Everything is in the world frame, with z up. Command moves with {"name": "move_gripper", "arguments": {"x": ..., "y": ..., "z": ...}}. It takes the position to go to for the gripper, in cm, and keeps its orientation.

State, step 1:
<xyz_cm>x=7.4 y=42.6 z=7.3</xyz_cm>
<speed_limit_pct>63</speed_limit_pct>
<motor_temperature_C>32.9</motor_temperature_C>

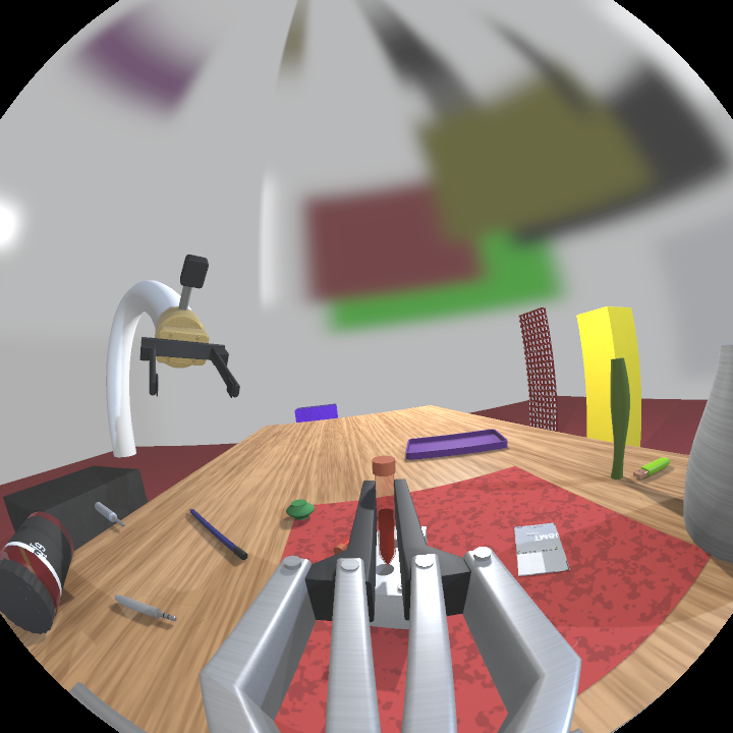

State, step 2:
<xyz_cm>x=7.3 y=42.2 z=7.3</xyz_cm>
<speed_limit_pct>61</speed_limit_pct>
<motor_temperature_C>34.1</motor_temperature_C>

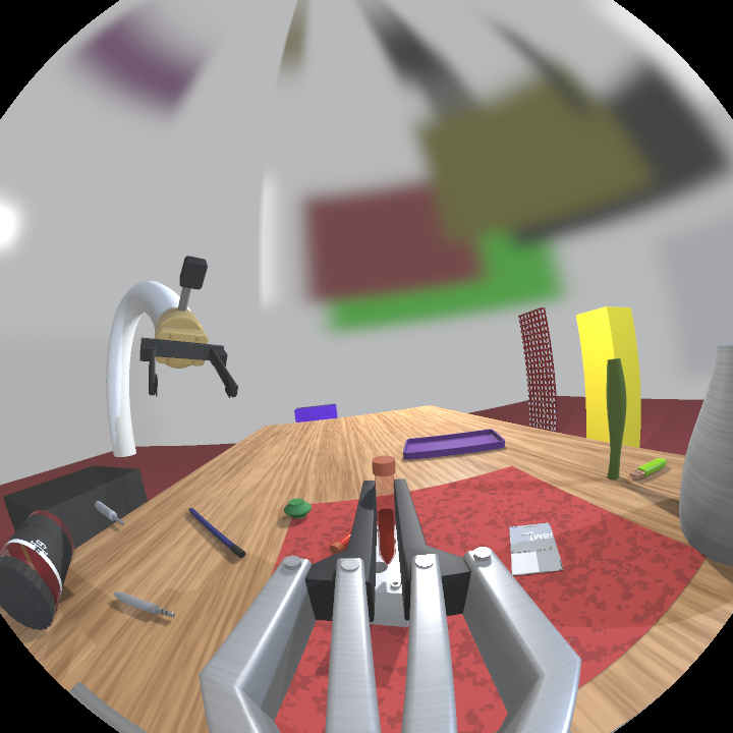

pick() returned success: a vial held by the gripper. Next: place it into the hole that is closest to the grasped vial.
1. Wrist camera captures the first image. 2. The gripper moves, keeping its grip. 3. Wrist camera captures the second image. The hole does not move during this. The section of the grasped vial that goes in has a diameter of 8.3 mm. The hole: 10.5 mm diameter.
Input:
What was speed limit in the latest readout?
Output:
61%
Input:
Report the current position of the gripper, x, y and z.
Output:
x=7.3 y=42.2 z=7.3
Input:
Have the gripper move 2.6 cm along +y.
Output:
{"name": "move_gripper", "arguments": {"x": 7.3, "y": 44.8, "z": 7.3}}
